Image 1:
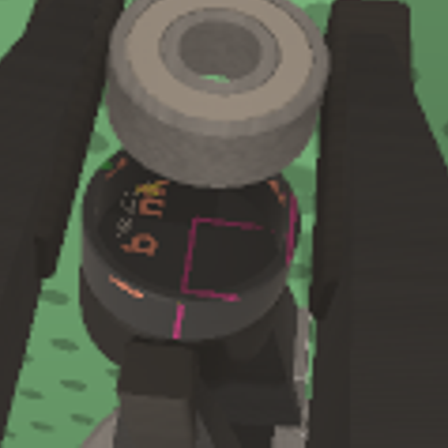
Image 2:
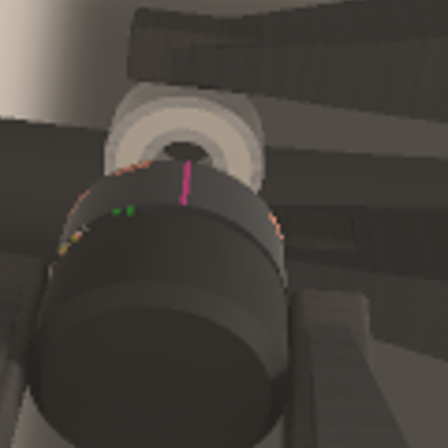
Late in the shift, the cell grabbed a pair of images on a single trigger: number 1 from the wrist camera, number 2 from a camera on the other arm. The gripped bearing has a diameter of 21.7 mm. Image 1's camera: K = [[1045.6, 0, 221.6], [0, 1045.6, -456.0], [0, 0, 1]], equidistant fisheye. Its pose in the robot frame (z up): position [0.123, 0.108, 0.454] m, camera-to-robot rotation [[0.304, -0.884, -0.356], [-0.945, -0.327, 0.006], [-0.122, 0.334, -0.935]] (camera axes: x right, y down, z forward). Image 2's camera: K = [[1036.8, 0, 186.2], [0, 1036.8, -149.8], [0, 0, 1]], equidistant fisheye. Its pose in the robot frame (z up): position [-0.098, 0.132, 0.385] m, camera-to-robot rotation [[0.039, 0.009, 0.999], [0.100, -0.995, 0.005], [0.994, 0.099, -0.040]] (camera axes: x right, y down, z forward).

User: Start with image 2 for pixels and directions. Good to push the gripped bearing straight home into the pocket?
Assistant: Yes. It's lined up and straight, so push it straight in.
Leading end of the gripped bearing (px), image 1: (211, 104)
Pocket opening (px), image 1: (192, 212)
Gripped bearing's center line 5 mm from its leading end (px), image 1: (216, 74)
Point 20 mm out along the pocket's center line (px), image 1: (207, 112)
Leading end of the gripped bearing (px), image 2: (183, 167)
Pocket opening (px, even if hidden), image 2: (172, 252)
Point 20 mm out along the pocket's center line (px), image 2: (182, 170)
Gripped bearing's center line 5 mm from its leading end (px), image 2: (185, 150)
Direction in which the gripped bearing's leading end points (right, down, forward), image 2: [-0.06, 0.20, -0.98]
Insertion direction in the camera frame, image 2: [-0.05, 0.20, -0.98]
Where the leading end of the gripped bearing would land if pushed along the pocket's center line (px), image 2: (172, 254)
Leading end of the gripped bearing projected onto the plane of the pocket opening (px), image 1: (194, 212)
